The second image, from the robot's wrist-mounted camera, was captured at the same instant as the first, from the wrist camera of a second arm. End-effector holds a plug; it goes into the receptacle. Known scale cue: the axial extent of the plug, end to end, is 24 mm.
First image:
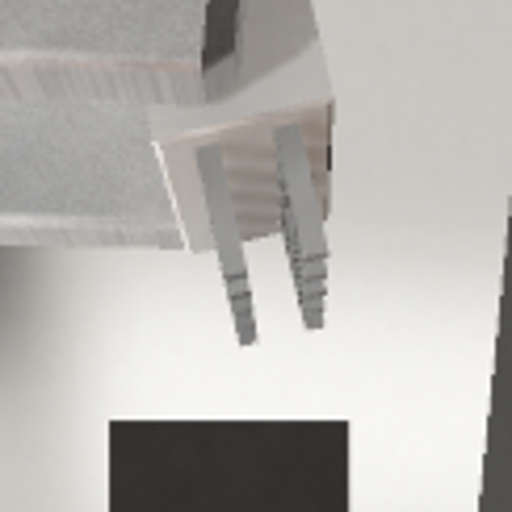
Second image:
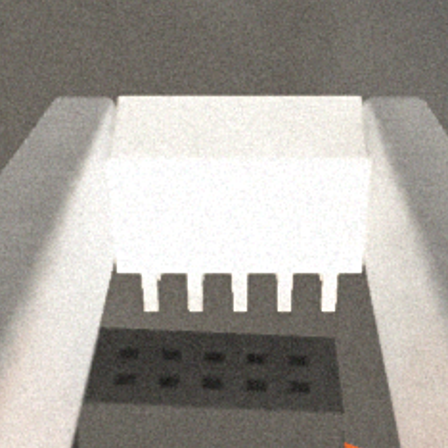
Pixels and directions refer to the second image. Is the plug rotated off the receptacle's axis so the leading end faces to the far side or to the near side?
Far side
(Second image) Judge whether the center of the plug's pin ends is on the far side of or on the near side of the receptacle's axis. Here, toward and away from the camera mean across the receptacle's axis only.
Far side
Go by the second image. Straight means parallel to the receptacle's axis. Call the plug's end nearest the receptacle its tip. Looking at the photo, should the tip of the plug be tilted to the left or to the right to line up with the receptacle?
To the left.
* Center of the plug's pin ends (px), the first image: (279, 304)
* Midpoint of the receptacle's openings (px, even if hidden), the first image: (239, 440)
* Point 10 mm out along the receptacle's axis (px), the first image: (239, 298)
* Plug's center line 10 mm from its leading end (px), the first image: (246, 165)
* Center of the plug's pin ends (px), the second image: (240, 290)
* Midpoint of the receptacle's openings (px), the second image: (213, 368)
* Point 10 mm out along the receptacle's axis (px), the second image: (217, 295)
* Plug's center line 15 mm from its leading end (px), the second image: (239, 193)
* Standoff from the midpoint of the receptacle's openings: 9.1 mm
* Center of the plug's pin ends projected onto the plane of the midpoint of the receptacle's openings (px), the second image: (236, 354)
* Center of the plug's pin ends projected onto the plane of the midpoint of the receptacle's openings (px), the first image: (278, 436)
